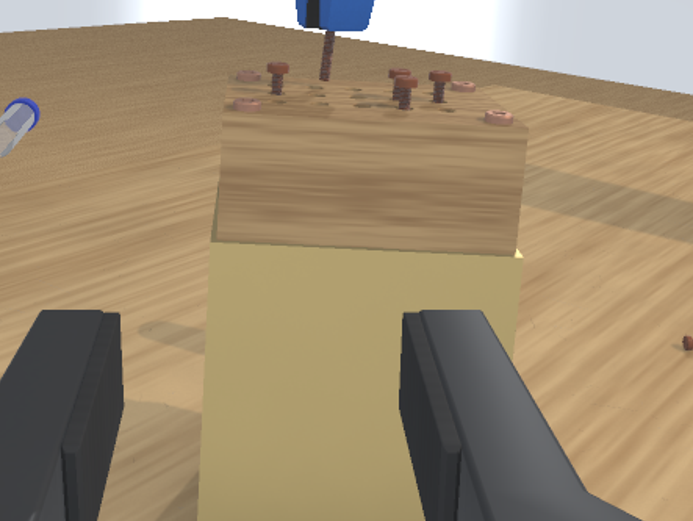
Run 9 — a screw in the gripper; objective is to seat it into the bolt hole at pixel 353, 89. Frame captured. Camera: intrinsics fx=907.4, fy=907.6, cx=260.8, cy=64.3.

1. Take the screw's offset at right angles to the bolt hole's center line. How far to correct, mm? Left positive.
-7.9 mm
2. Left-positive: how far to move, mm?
-7.9 mm
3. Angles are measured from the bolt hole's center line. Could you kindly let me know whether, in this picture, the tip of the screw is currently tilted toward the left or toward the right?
The tip is tilted toward the left.
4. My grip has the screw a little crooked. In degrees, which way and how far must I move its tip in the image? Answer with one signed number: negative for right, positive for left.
-4°
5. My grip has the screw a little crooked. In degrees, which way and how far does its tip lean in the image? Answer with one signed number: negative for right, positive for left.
4°
